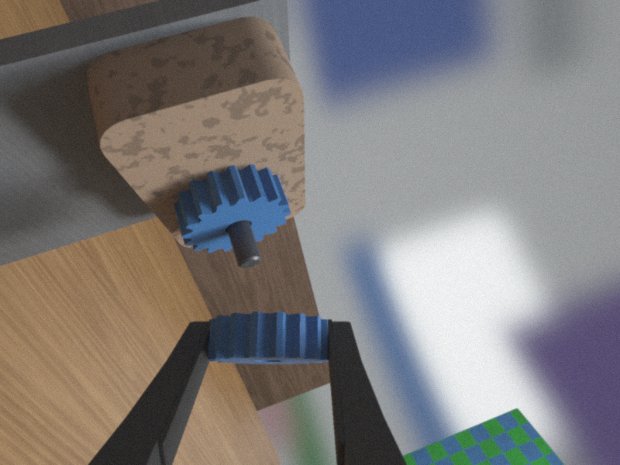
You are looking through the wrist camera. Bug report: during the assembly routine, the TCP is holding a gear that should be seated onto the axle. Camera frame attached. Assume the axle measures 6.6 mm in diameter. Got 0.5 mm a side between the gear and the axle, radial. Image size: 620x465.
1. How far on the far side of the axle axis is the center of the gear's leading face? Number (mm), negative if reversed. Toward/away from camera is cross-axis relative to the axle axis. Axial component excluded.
4.6

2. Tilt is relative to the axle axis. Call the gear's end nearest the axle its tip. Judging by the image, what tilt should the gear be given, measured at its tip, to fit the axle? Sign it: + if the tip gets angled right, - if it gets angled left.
-20°

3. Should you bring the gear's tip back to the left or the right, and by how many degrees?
The left, 20°

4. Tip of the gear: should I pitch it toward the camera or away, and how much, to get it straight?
Away, 2°

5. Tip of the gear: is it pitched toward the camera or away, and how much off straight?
Toward, 2°
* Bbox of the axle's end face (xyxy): [240, 259, 260, 268]
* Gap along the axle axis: 15.5 mm
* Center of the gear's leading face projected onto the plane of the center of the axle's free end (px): (253, 268)
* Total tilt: 20°
